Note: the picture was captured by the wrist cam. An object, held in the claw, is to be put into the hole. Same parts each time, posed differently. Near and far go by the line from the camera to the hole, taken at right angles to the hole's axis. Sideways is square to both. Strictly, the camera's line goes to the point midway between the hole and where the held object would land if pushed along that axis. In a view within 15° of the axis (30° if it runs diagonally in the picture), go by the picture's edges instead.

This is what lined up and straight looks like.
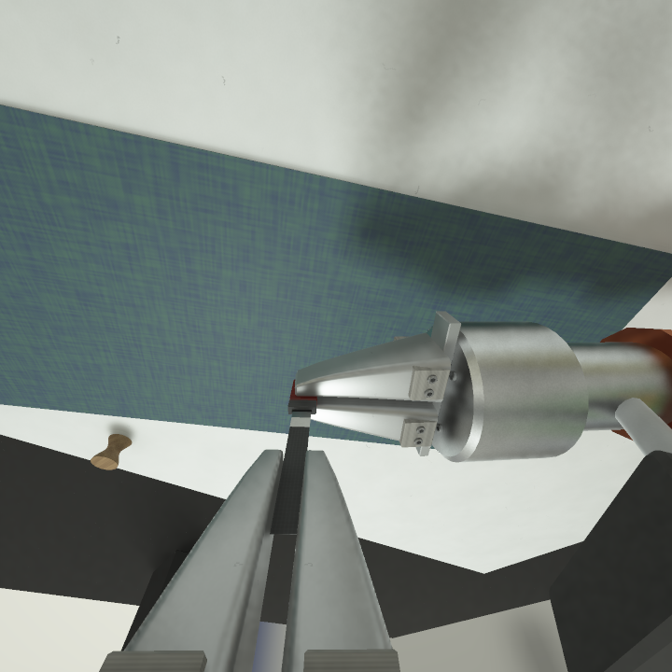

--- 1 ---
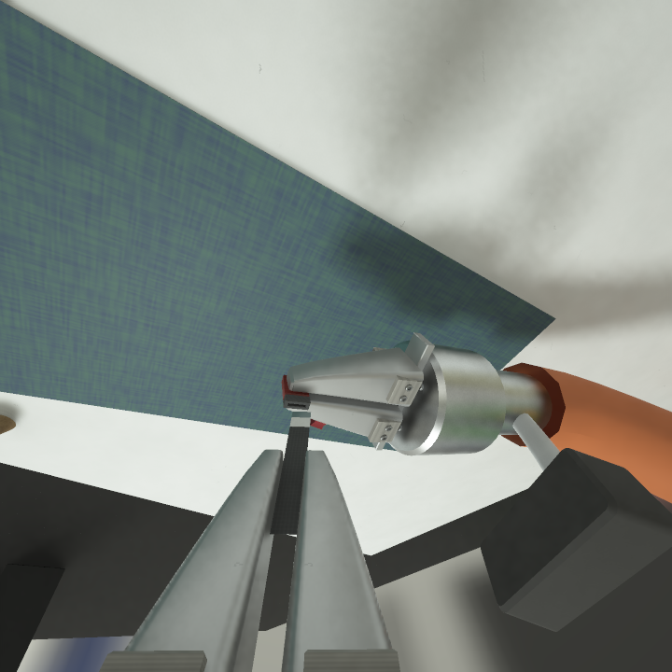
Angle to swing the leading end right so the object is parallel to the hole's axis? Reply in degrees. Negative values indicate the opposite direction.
-11
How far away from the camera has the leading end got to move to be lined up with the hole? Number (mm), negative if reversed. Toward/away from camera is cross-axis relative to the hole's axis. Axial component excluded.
5
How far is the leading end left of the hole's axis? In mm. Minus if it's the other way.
-2
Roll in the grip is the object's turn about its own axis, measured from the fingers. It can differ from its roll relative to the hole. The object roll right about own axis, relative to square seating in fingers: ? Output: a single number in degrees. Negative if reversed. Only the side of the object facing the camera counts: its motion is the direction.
0
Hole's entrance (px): x=297, y=405

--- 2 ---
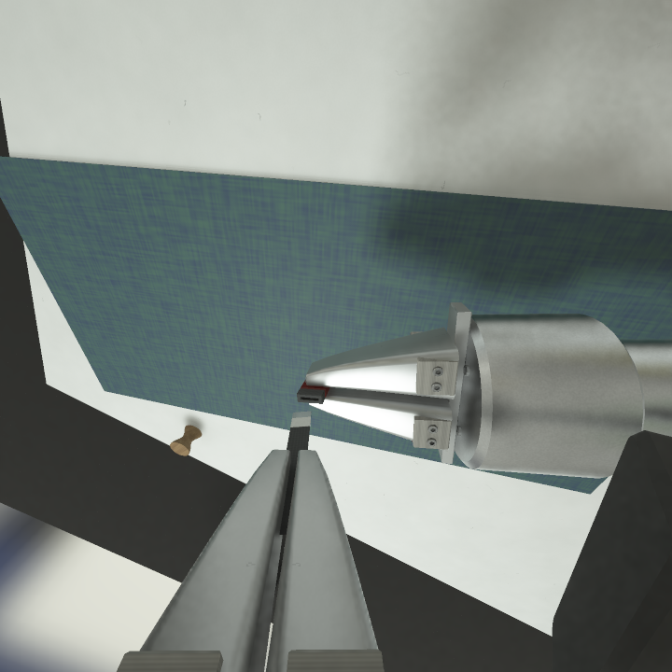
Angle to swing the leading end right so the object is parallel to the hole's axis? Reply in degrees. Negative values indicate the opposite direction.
14
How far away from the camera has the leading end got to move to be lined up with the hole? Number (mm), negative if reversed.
-2
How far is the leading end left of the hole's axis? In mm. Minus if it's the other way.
0
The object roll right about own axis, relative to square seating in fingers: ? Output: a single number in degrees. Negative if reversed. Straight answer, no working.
-7
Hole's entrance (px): x=309, y=399

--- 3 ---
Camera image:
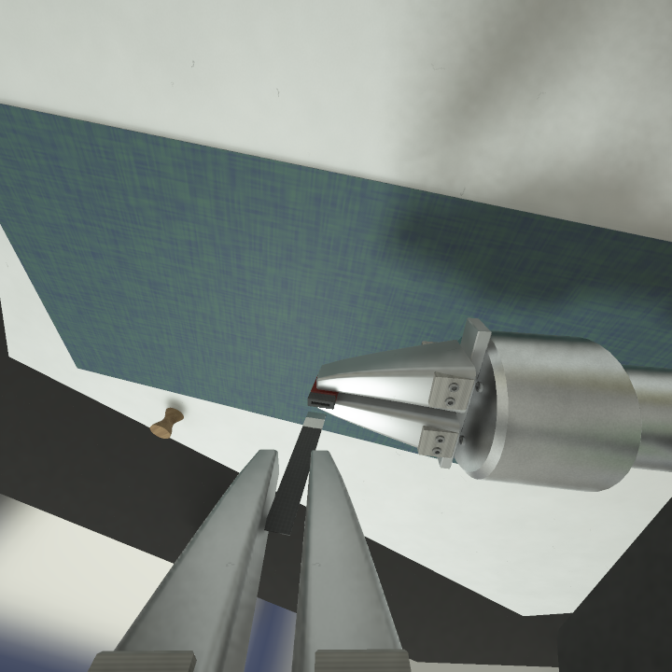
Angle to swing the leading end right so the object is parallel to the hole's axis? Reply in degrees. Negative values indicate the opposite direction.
0
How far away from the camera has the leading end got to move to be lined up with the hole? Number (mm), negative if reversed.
0
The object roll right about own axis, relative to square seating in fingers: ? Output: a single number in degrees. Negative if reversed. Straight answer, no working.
0
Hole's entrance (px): x=320, y=404

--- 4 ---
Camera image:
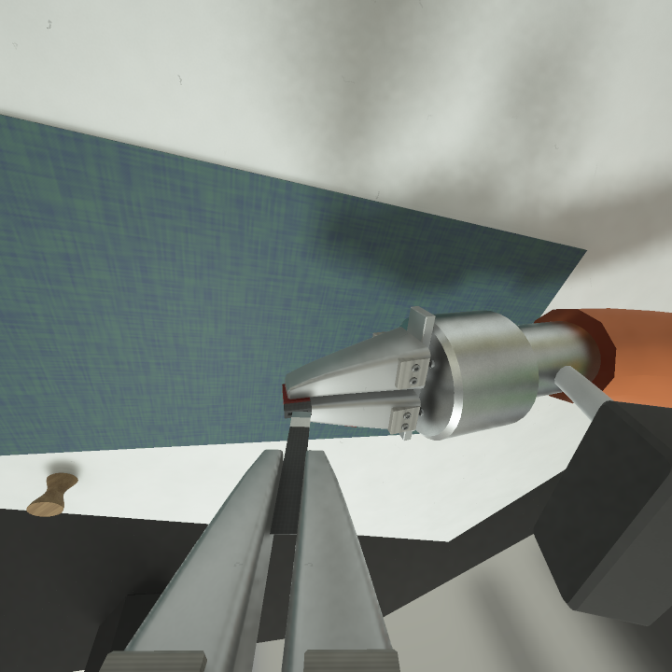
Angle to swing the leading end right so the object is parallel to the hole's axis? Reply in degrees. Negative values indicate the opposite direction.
-12
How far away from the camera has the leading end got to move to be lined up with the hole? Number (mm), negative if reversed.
2
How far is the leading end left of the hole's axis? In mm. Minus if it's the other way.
-2
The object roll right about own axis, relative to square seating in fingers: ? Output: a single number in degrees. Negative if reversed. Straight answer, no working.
0
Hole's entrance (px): x=298, y=413

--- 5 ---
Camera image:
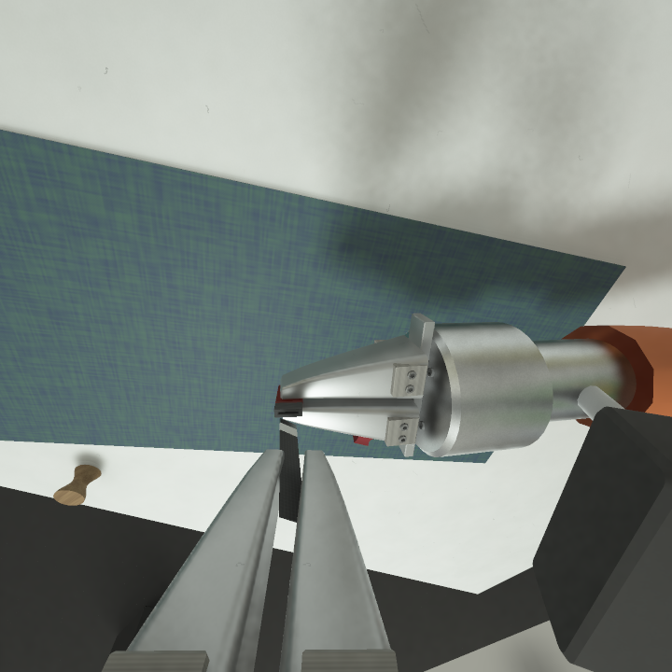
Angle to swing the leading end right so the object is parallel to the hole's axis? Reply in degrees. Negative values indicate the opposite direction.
5
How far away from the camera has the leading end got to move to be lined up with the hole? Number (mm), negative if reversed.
-3
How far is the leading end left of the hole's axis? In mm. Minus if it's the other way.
0
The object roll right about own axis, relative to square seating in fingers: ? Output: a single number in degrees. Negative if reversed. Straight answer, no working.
30
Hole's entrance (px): x=288, y=413

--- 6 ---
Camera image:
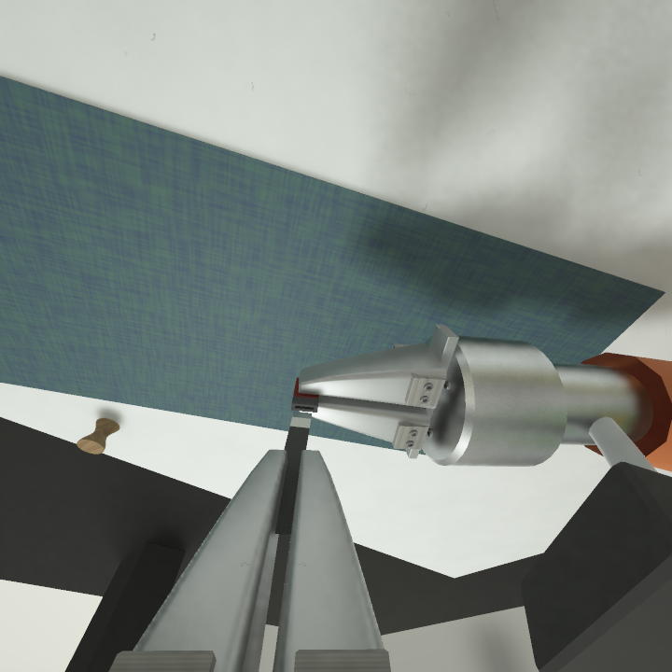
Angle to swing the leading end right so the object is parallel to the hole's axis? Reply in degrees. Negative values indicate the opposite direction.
-3
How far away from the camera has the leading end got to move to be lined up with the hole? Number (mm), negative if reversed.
3
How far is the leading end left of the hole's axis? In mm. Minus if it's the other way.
1
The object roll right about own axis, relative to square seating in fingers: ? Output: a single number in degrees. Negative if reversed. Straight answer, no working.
4
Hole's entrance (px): x=304, y=408

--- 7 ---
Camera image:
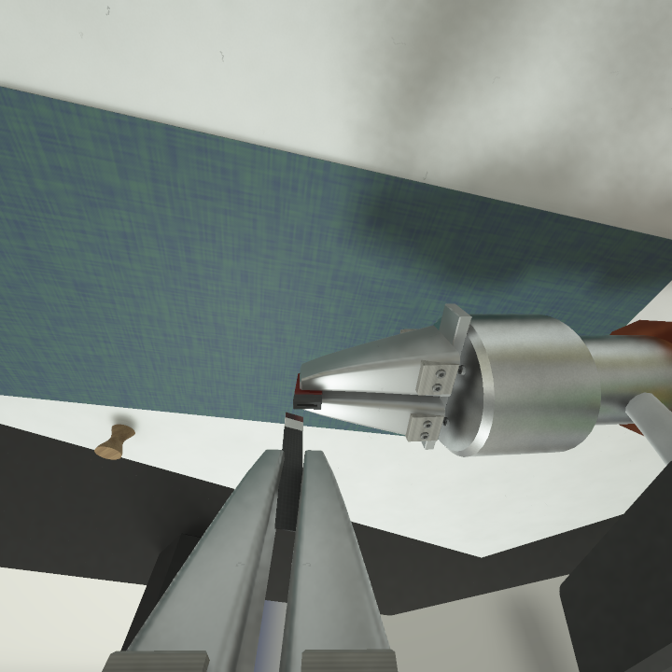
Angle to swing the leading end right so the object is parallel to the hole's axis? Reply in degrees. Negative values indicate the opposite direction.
4
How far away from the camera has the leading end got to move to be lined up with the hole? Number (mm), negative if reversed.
-6
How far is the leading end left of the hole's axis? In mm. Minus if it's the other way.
6
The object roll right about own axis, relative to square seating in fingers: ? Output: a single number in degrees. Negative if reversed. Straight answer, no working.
22
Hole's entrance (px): x=307, y=405
